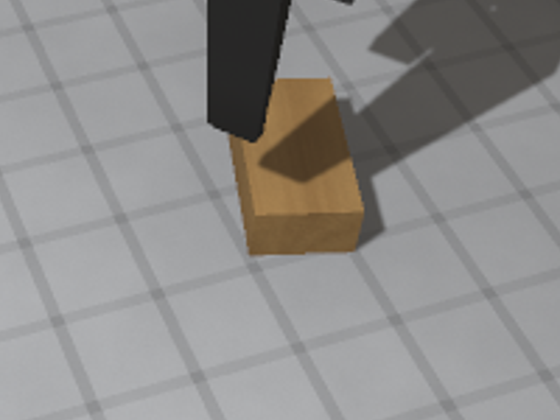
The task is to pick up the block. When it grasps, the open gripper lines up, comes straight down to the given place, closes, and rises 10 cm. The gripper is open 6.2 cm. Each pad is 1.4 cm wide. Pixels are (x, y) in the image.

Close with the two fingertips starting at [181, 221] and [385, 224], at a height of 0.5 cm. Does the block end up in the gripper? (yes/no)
yes
